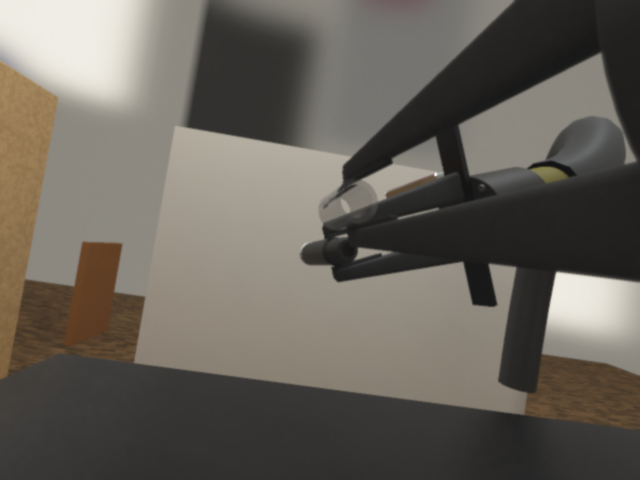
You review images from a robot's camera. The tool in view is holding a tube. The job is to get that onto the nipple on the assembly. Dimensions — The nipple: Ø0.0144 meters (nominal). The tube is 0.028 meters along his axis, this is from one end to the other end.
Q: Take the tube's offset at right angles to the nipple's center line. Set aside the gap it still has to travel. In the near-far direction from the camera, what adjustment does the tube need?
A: Move it farther from the camera.
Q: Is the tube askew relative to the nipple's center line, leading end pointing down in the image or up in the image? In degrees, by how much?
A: down, 1°
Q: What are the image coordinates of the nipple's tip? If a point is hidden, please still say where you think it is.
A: [348, 250]
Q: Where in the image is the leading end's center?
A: [336, 211]
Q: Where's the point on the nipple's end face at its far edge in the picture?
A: [357, 247]
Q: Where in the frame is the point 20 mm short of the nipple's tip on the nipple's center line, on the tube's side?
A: [362, 248]
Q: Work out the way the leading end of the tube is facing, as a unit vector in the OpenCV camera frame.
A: [-0.27, 0.08, 0.96]
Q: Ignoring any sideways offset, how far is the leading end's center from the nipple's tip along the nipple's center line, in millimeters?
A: 2.8 mm
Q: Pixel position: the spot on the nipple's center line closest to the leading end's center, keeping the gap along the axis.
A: [350, 249]
